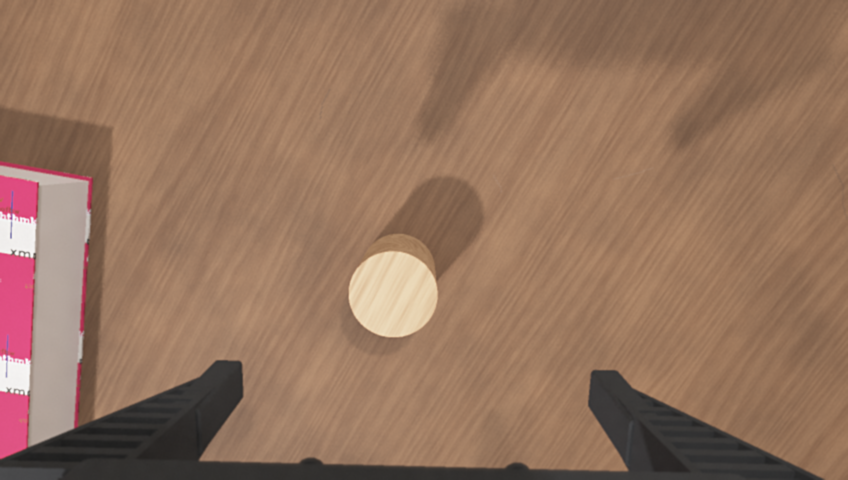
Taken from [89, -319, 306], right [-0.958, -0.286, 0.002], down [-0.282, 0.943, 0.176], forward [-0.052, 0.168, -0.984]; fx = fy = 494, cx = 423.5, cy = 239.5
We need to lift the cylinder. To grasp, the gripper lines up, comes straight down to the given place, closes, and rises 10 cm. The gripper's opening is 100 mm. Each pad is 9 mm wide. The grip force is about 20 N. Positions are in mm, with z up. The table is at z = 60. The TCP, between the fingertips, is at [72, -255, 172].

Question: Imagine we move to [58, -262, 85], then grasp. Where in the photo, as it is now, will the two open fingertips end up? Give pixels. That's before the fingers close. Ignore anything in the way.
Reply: [344, 287] and [559, 293]

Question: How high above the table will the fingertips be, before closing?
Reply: 25 mm

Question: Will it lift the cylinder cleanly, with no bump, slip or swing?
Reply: Yes

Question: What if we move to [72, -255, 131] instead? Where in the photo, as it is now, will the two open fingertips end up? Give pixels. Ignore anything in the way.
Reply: [283, 329] and [552, 336]

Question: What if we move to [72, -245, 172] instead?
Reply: [235, 410] and [577, 419]

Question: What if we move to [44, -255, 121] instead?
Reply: [359, 339] and [612, 346]

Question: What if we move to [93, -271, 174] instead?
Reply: [179, 309] and [539, 318]
